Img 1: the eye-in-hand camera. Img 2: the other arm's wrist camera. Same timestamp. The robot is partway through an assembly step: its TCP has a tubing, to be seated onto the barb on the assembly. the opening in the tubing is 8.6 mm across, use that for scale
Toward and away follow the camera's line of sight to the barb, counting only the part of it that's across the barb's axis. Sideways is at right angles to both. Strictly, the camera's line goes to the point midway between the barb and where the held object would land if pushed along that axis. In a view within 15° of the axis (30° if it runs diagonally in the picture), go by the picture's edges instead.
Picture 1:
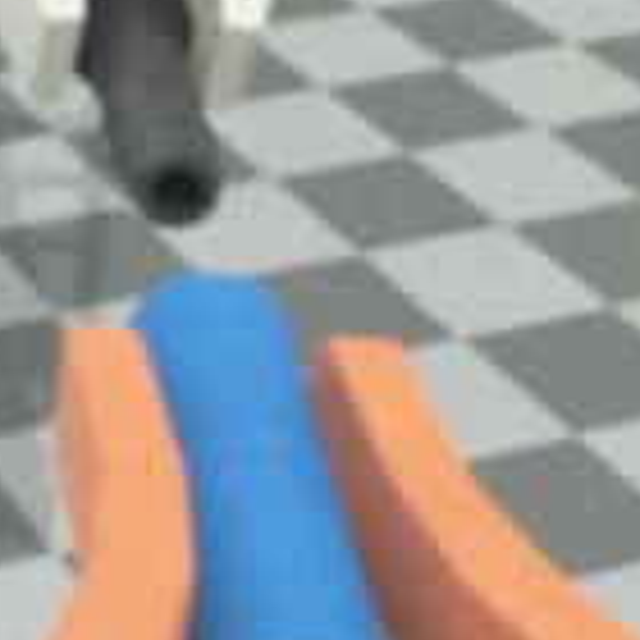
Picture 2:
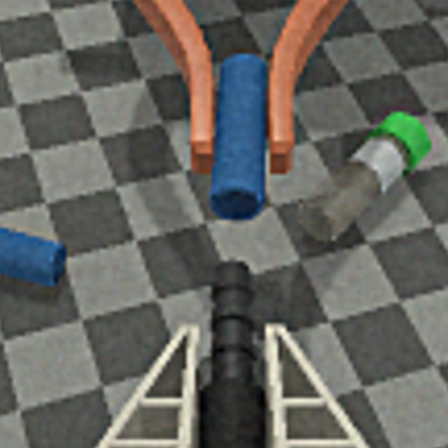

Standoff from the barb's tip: 17.0 mm
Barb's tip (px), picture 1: (178, 192)
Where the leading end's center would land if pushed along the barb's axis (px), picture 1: (164, 209)
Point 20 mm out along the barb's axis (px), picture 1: (227, 346)
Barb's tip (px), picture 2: (232, 270)
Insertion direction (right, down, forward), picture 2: [0.00, 0.75, -0.66]
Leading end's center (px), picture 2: (236, 205)
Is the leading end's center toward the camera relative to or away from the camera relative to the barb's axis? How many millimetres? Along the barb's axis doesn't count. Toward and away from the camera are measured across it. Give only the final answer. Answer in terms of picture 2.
1.5 mm away
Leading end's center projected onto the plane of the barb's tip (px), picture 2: (236, 275)
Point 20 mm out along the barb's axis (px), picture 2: (232, 189)
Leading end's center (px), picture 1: (204, 339)
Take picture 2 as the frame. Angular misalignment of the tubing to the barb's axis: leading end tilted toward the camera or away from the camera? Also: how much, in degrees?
1 degree away
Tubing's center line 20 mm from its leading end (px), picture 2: (240, 132)
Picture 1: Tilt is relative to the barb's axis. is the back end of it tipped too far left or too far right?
left
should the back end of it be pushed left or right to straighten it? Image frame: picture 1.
right
